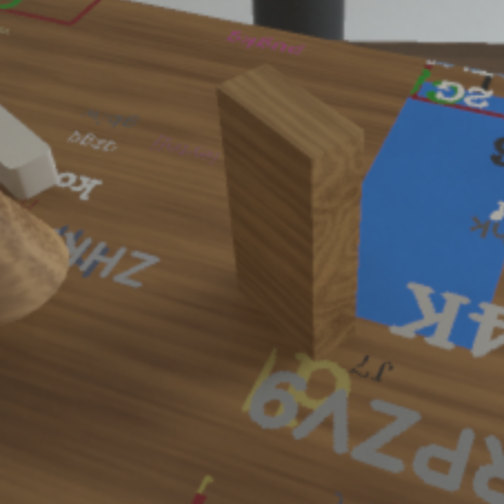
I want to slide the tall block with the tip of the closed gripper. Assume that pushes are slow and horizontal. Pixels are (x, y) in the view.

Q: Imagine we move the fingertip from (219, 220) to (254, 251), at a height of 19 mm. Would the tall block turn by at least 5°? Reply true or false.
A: false
